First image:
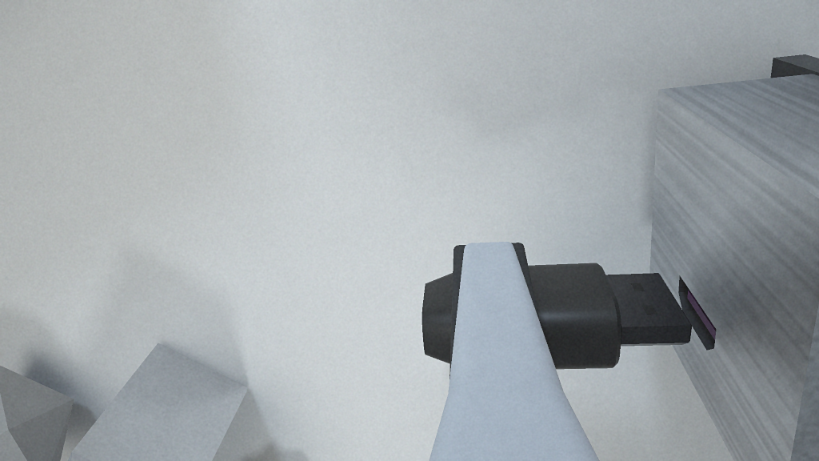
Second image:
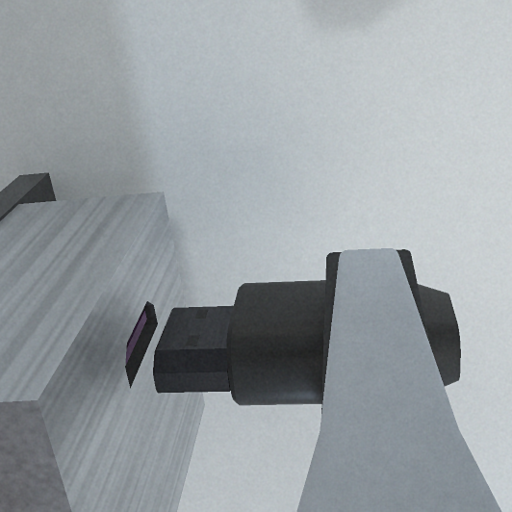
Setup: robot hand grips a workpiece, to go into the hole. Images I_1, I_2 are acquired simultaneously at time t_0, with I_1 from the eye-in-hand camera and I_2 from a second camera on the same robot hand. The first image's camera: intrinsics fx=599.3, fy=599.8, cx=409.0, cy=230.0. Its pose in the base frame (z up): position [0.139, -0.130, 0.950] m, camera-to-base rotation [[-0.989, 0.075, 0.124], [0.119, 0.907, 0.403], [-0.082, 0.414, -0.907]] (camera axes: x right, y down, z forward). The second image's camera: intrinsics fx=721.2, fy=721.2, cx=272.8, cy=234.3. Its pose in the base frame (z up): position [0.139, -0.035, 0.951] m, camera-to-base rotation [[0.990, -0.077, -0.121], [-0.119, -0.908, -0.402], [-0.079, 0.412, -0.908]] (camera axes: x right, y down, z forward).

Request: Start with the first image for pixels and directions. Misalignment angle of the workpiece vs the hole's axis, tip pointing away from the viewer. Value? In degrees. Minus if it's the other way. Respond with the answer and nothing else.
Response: +1.2
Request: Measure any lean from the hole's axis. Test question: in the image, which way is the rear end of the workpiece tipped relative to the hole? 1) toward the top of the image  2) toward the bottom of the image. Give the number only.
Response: 1
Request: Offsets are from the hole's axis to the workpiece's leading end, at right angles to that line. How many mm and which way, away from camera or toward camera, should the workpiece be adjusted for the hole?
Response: 0.7 mm away from the camera.
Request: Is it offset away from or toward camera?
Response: Toward
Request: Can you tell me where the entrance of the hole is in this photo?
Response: [695, 315]
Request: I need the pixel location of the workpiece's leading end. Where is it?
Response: [673, 310]
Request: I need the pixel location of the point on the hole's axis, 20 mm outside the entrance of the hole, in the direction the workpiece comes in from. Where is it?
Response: [549, 323]
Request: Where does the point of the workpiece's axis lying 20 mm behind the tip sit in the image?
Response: [528, 315]
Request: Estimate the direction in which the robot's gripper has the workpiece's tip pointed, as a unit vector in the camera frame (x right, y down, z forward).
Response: [0.99, -0.04, -0.11]
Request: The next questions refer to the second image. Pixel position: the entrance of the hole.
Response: [141, 337]
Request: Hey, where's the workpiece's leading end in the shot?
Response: [165, 343]
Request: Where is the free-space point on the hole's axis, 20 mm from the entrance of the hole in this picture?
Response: [301, 327]
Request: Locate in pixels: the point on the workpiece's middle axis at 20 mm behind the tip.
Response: [327, 338]
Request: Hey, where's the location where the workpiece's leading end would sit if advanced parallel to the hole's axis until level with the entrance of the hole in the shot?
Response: [142, 344]
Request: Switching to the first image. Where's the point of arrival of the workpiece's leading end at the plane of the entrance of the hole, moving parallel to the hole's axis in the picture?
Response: [696, 309]
